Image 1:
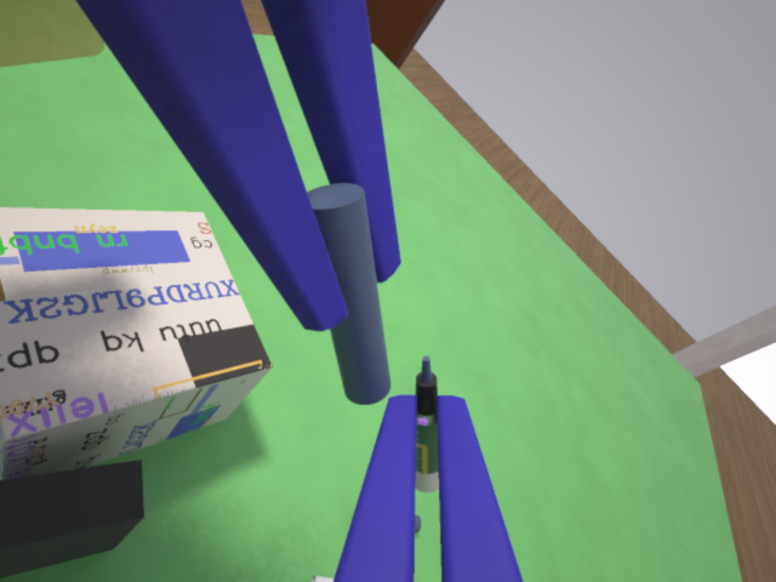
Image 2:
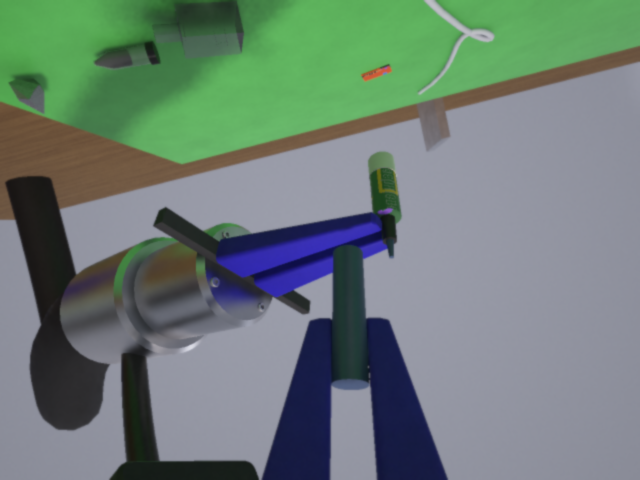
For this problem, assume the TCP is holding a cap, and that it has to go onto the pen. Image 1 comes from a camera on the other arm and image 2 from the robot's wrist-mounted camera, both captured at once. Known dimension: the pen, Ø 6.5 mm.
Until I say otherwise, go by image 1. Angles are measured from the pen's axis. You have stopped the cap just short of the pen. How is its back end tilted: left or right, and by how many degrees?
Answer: Left, 2.5°
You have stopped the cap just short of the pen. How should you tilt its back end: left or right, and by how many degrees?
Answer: Right, 2.5°
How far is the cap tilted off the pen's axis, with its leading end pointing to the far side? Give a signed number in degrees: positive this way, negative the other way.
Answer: -1.0
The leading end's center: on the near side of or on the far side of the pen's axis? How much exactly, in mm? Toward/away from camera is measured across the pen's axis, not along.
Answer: 10.6 mm to the near side
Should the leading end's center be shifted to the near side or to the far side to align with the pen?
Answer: far side
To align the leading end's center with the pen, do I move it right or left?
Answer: right
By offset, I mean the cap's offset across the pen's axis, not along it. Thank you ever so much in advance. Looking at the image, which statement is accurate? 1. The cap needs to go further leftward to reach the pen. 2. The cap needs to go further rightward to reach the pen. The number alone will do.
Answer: 2
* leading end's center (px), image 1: (367, 387)
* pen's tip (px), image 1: (426, 358)
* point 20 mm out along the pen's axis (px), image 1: (425, 297)
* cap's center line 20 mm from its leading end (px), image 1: (355, 323)
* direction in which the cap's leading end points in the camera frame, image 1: [0.11, 0.81, 0.58]
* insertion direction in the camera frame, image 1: [0.06, 0.80, 0.59]
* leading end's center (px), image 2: (347, 253)
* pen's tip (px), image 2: (391, 257)
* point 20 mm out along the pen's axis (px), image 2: (396, 303)
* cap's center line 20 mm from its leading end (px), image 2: (348, 299)
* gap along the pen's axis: 1.8 mm
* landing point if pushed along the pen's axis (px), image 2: (347, 249)
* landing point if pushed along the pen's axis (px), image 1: (368, 392)
